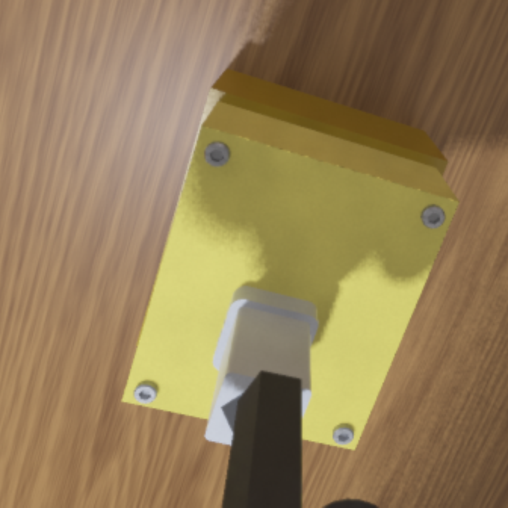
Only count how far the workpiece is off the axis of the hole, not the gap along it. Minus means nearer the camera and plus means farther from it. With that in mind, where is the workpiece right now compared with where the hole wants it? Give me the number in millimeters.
-9.2 mm
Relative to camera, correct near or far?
Far
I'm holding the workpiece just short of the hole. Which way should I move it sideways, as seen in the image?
Left.
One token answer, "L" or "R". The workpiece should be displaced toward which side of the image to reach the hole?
L
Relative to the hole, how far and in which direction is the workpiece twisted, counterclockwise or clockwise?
It's twisted 19° counterclockwise.
